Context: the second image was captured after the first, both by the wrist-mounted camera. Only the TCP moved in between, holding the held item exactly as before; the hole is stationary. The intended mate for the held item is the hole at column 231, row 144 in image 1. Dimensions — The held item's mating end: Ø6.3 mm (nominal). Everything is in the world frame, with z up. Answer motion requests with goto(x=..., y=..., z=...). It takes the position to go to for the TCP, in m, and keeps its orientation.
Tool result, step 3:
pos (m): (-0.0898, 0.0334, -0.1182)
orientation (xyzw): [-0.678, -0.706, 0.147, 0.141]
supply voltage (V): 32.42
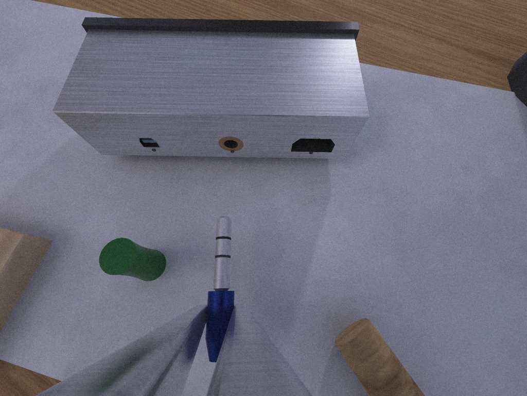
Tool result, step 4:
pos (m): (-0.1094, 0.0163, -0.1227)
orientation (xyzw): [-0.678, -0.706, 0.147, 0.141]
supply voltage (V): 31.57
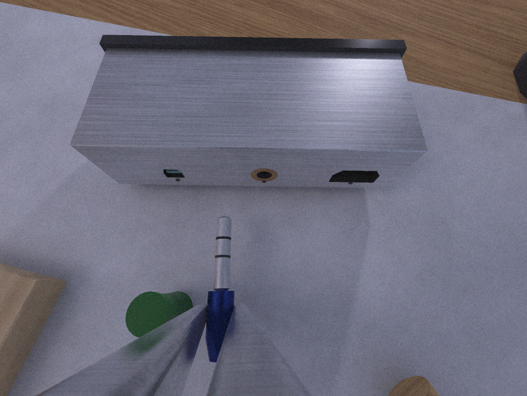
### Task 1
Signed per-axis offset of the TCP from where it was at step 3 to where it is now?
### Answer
(-0.0196, -0.0171, -0.0045)
